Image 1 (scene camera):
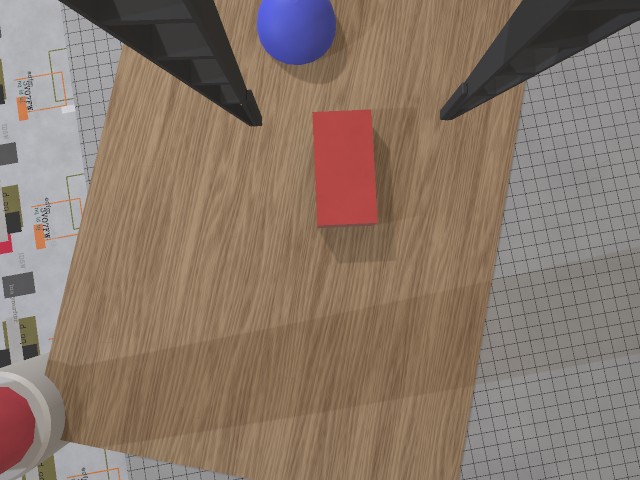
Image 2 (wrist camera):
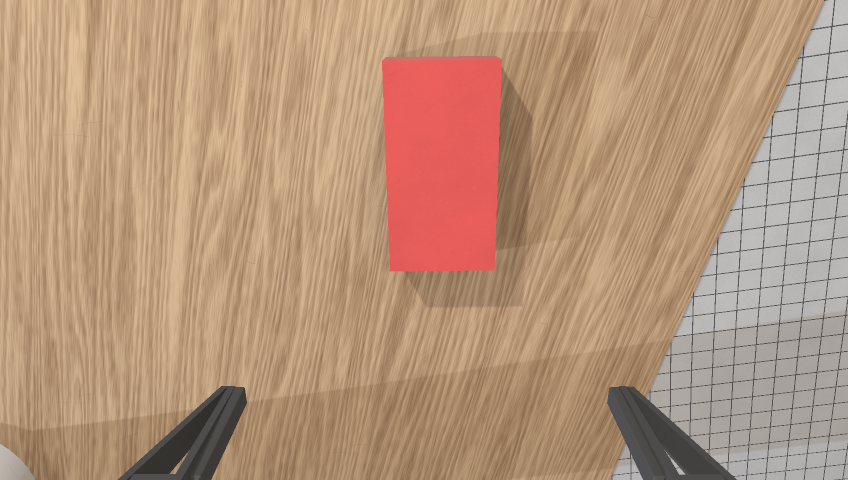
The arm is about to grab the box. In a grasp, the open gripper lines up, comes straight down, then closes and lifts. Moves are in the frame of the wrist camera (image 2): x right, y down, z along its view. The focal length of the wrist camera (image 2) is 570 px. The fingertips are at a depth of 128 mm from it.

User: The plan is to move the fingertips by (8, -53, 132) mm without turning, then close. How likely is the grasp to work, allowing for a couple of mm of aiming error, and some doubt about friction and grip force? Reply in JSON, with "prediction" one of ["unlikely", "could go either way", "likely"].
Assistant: {"prediction": "could go either way"}

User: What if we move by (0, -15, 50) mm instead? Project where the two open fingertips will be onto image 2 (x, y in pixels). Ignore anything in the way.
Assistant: (296, 302) and (556, 301)

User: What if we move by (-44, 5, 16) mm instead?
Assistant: (93, 396) and (413, 396)

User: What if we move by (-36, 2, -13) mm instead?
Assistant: (47, 422) and (449, 422)

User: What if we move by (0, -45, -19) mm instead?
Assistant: (216, 186) and (638, 186)

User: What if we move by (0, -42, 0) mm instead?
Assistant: (246, 209) and (607, 208)

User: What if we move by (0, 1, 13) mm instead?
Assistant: (262, 384) and (591, 384)

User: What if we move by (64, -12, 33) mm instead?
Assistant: (509, 319) and (796, 319)

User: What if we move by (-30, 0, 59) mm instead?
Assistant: (209, 345) and (456, 345)
